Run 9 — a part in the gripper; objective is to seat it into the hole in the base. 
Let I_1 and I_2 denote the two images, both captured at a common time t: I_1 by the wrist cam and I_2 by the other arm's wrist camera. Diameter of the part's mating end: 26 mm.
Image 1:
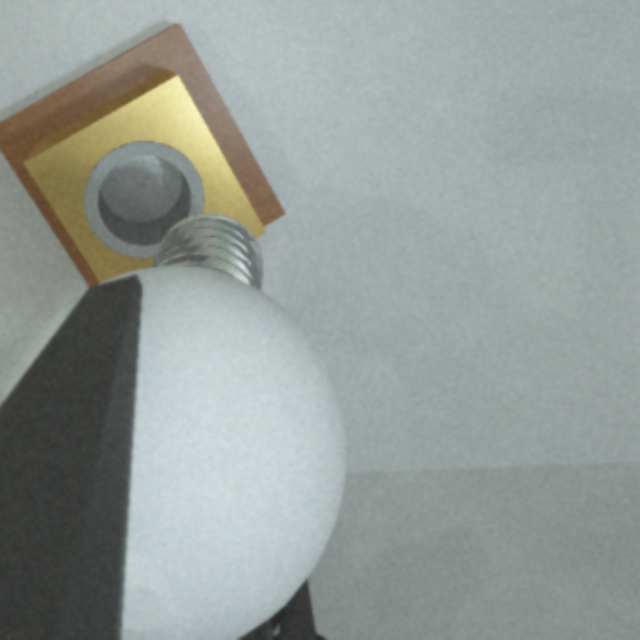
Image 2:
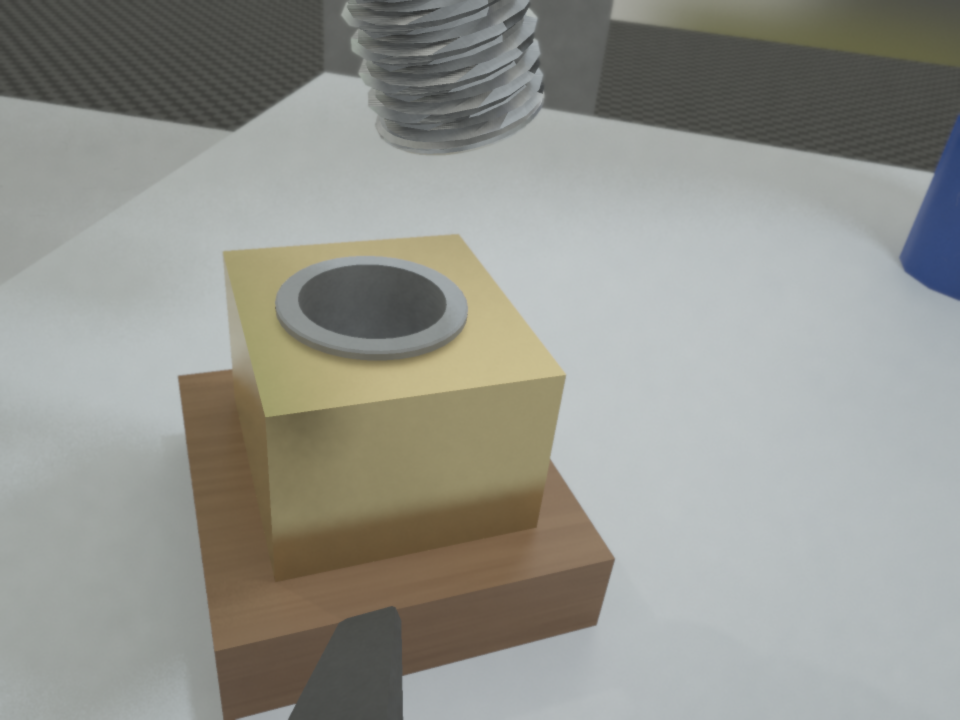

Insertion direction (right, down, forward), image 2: [-0.10, 0.82, 0.56]
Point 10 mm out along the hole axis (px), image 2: (374,248)
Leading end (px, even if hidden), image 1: (210,259)
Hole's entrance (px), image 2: (373,299)
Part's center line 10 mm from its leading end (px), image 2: (447,47)
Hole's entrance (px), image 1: (145,201)
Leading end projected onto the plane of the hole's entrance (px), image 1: (193,218)
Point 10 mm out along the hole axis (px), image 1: (146,209)
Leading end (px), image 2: (460,113)
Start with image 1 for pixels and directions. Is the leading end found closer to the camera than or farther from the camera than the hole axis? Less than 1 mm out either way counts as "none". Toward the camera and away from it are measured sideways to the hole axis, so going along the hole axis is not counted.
Farther
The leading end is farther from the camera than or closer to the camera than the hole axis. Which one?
Farther
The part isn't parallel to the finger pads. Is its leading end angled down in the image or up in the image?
Down
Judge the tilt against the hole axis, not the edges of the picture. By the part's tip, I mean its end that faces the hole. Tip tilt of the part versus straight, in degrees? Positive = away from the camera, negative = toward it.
-7°
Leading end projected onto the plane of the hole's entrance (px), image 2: (442,327)
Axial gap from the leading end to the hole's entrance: 37.2 mm
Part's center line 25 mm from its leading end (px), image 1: (197,320)
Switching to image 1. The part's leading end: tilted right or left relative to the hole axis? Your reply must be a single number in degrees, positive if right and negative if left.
17
